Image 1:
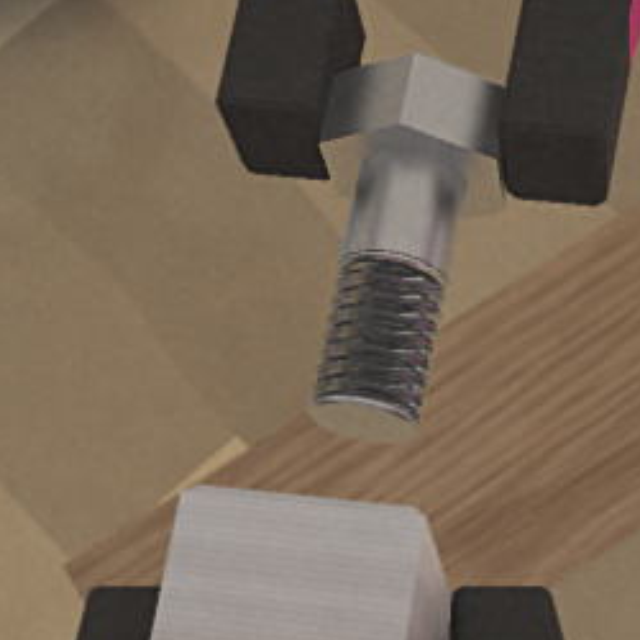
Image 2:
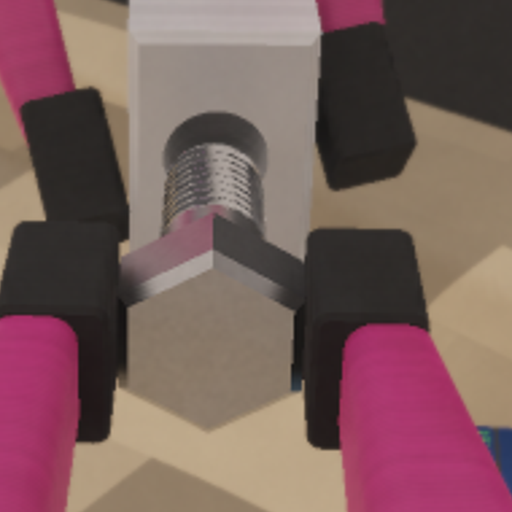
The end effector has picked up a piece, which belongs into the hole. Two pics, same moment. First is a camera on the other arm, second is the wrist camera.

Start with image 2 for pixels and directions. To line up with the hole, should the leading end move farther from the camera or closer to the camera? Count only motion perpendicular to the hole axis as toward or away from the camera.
farther
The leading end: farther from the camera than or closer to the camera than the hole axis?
closer
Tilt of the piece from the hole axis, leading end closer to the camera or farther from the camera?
farther
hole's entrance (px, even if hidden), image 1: (340, 550)
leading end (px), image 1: (363, 423)
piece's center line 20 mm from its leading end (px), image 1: (406, 209)
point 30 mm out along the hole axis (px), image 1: (397, 235)
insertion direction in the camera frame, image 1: [-0.17, 0.96, -0.24]
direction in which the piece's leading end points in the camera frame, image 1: [-0.20, 0.96, -0.18]
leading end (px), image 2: (213, 186)
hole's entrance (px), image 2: (215, 159)
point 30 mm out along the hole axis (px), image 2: (224, 316)
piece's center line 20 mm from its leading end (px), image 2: (211, 287)
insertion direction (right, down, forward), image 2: [-0.02, -0.54, 0.84]
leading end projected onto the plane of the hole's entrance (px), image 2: (211, 137)
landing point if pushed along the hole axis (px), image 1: (342, 541)
